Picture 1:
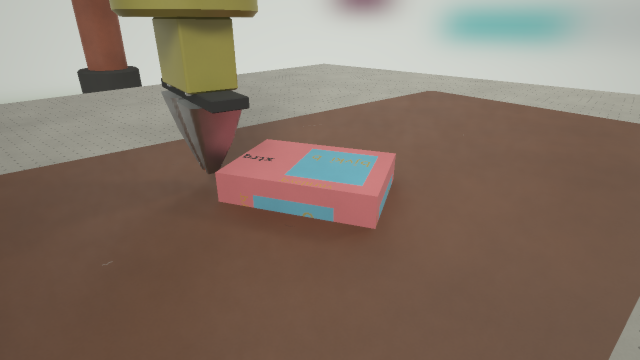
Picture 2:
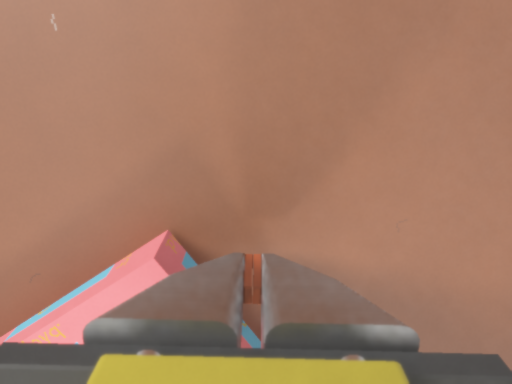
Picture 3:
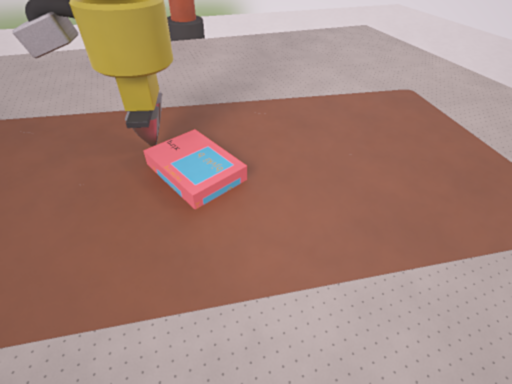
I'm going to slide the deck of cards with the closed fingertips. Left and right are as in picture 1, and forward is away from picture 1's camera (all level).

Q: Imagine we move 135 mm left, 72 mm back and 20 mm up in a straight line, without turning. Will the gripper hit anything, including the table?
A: No
